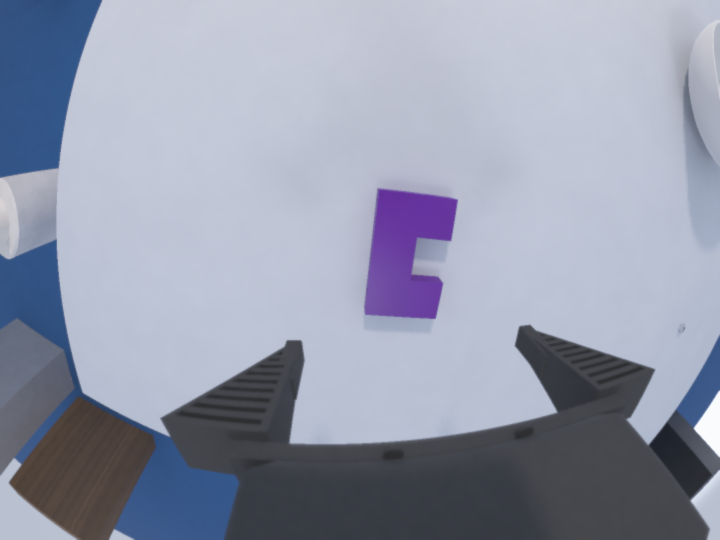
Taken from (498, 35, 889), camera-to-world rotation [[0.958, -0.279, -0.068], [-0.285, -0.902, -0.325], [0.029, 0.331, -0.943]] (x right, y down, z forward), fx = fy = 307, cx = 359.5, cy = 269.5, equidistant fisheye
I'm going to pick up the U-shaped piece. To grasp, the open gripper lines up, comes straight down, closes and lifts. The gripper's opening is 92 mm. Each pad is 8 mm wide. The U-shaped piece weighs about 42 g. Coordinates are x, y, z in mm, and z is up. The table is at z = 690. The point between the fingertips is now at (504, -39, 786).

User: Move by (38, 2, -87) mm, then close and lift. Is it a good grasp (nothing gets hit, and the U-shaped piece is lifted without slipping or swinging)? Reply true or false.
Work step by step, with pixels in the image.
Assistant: Open fingertips: (375, 256) and (504, 252)
Their height above the table: 9 mm
Way in: a finger hits the U-shaped piece at (374, 251).
Answer: false
